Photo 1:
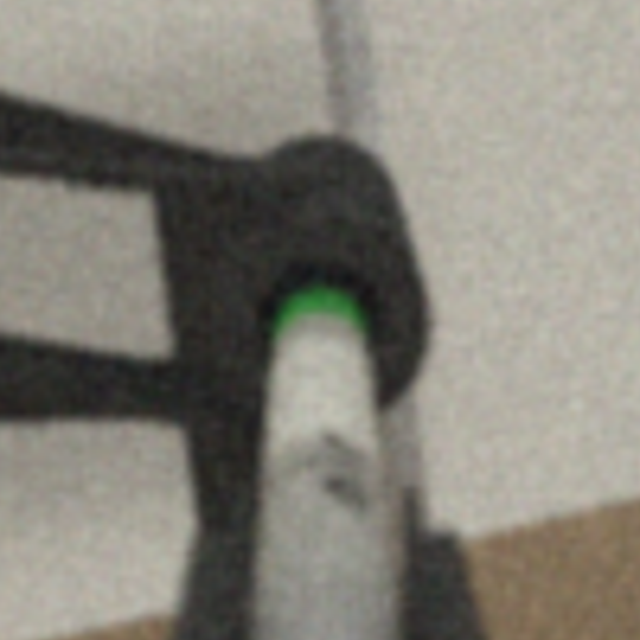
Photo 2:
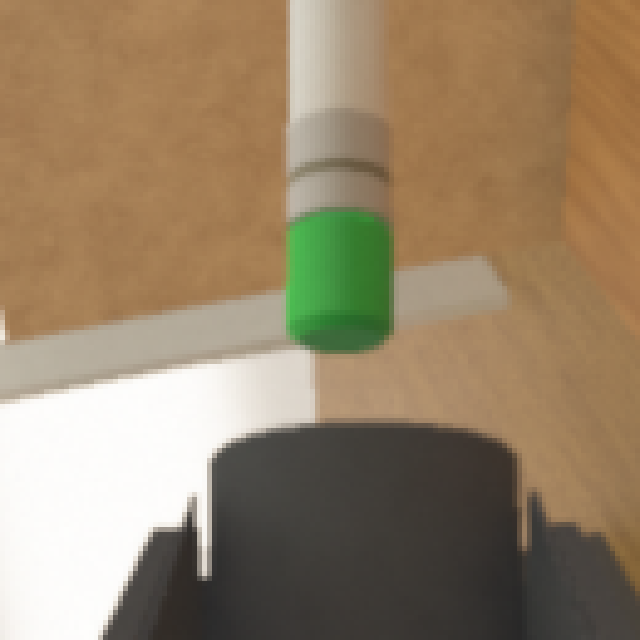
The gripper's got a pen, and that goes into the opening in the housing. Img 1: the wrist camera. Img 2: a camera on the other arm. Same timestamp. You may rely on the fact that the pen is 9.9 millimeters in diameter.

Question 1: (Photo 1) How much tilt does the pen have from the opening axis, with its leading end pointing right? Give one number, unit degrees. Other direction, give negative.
0
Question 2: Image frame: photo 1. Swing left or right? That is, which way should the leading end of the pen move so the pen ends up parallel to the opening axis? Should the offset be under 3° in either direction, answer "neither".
neither
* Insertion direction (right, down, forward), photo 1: [0.00, -0.28, 0.96]
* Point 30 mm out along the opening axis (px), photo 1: (321, 397)
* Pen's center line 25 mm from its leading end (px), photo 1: (321, 396)
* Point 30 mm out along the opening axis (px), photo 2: (360, 154)
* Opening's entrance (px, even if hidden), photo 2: (363, 460)
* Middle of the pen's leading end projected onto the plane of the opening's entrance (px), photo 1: (319, 309)
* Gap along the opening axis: 11.0 mm
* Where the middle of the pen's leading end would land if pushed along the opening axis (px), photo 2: (340, 460)
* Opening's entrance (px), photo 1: (320, 325)
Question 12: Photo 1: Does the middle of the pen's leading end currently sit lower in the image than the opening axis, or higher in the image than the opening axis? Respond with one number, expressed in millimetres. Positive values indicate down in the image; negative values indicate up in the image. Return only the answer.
-2.0
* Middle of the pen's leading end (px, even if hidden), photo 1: (320, 332)
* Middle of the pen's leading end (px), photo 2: (340, 341)
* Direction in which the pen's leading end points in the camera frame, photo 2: [0.00, 0.96, -0.28]
